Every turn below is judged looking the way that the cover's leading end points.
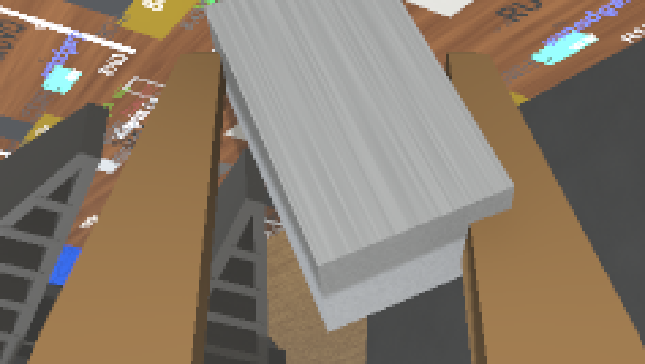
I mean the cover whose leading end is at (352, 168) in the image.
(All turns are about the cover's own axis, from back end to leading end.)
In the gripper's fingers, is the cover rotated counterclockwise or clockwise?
counterclockwise
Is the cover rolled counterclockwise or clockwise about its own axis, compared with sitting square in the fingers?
counterclockwise
